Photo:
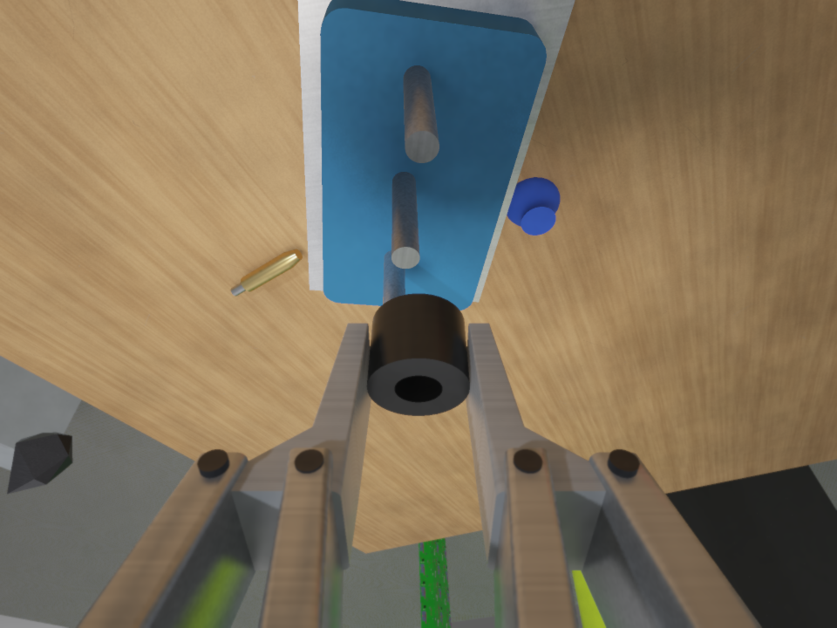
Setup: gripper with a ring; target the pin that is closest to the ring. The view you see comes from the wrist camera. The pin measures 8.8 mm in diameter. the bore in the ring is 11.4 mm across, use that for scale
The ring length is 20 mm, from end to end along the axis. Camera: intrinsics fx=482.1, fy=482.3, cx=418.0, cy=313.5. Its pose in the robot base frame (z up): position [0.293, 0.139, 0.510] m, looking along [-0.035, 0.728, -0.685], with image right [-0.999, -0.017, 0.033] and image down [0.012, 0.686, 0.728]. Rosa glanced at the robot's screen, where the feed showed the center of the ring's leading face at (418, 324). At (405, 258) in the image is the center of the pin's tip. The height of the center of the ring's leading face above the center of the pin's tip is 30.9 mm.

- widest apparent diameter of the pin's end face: 28 px
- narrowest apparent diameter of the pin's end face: 22 px
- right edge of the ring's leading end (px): (464, 324)
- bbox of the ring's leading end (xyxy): [372, 292, 464, 353]
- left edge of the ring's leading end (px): (372, 325)
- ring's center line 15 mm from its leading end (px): (418, 371)
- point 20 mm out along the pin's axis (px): (406, 303)
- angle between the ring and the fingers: 17 degrees
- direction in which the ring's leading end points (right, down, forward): [0.00, -0.74, 0.67]
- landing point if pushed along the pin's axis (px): (415, 249)

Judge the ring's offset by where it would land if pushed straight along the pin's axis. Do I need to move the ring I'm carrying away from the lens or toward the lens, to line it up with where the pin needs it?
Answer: I need to move it away from the lens.

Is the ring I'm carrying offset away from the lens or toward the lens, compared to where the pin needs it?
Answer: It's offset toward the lens.

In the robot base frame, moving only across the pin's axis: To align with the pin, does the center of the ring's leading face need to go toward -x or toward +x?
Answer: +x

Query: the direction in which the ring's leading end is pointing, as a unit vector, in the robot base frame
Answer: [-0.03, -0.02, -1.00]

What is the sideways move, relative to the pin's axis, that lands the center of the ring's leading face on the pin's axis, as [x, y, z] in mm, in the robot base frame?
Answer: [2.9, 3.2, 0.0]

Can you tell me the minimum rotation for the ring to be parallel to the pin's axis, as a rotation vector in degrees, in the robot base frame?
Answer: [1, -2, 0]

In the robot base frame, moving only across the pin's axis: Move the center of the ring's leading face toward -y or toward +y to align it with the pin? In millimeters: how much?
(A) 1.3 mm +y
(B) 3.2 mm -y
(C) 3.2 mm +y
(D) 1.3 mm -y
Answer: C
